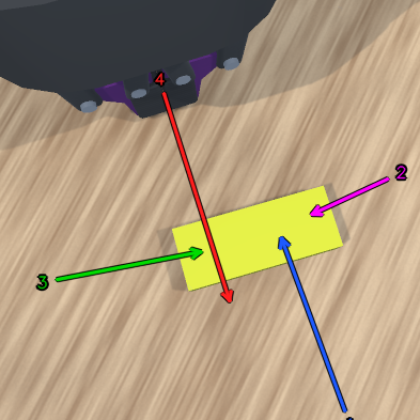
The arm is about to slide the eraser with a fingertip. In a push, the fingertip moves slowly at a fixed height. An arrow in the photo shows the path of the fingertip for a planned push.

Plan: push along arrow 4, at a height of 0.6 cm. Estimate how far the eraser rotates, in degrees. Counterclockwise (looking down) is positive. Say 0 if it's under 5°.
54

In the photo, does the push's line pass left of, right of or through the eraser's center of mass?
Left of it

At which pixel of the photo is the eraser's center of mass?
(256, 239)

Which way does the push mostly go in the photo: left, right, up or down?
down

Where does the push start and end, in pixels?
From (164, 93) to (229, 300)
